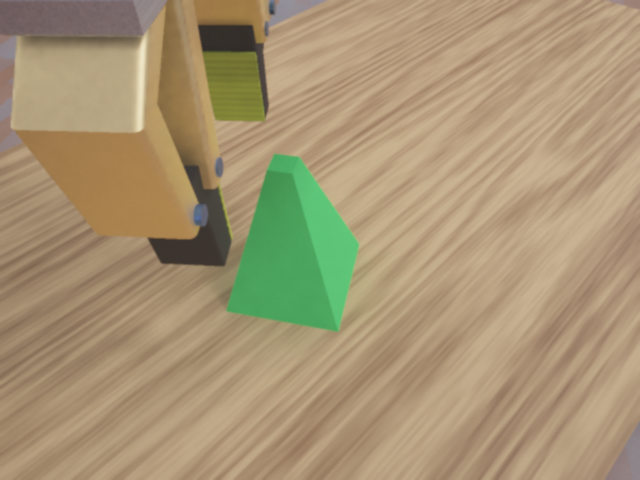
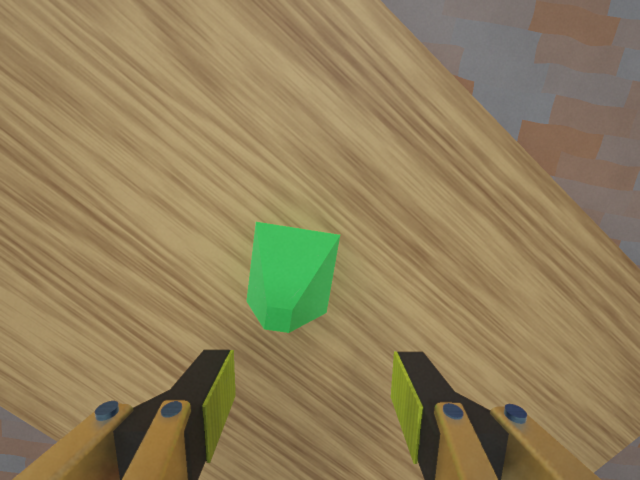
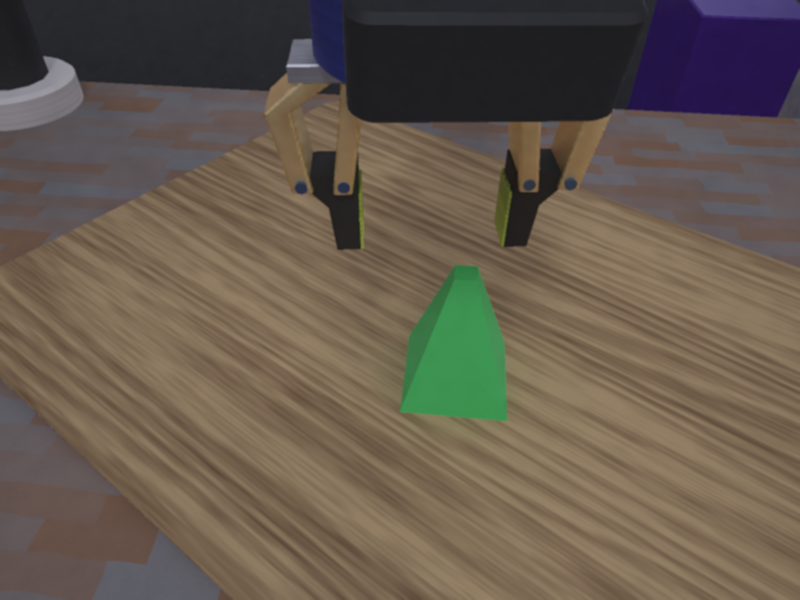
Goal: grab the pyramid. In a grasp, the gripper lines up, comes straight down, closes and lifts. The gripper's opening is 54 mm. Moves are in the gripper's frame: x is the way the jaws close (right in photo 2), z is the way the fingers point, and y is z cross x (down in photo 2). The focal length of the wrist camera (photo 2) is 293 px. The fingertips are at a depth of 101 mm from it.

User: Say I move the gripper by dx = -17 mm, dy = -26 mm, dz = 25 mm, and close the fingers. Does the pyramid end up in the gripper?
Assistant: Yes

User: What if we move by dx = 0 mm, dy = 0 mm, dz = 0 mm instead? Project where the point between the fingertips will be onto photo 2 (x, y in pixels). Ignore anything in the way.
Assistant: (315, 373)

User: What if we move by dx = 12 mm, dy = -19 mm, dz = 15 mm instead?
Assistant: (345, 303)

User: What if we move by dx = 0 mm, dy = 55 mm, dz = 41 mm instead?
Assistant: (313, 417)

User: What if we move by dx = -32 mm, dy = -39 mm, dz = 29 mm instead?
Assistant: (239, 243)

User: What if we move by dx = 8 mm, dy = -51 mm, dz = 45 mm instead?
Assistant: (334, 211)

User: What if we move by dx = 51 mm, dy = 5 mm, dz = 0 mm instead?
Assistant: (458, 388)

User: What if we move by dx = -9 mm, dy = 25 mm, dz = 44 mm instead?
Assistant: (295, 362)
